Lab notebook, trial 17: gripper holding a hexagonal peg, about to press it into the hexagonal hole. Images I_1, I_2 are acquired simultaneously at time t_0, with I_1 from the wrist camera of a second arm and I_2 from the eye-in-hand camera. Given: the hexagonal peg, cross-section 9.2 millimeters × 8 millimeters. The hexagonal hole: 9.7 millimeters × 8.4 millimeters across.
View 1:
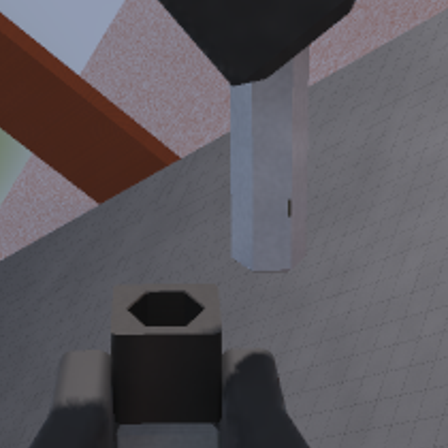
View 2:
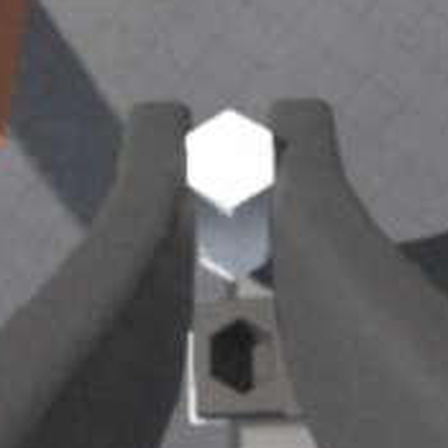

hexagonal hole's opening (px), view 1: [165, 308]
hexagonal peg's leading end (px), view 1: [268, 259]
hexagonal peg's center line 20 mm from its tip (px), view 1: [269, 104]
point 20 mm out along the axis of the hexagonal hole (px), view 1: [163, 161]
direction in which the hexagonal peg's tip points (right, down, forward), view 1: [0.04, 0.93, 0.36]
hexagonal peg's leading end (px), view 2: [232, 245]
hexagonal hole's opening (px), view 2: [242, 355]
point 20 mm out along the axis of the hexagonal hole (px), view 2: [252, 335]
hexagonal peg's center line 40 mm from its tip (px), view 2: [231, 177]
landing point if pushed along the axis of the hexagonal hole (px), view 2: [230, 253]
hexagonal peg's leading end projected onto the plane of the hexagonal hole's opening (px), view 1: [267, 301]

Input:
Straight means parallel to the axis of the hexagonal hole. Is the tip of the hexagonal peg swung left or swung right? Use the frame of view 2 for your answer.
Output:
It's swung right.

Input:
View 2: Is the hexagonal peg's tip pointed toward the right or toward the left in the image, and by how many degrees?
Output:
Toward the right, 3°

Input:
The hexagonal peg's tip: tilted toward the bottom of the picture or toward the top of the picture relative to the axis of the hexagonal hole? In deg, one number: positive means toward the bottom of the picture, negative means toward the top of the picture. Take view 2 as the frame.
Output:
-1

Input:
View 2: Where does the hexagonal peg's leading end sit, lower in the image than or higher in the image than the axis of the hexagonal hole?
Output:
higher

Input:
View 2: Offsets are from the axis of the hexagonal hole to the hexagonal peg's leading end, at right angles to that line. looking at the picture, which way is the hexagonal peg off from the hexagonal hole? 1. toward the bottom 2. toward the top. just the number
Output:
2
